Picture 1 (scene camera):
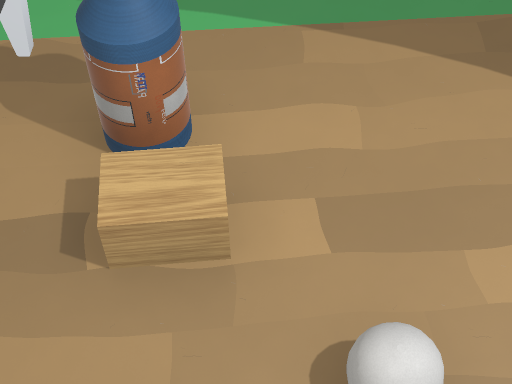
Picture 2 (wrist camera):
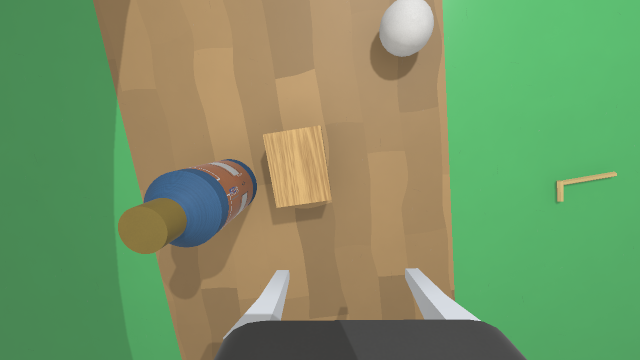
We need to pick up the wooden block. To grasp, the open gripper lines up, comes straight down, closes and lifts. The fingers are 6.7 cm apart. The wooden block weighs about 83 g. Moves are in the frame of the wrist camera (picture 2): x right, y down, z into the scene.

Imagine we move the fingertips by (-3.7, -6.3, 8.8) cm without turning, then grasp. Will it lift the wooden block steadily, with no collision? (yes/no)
yes
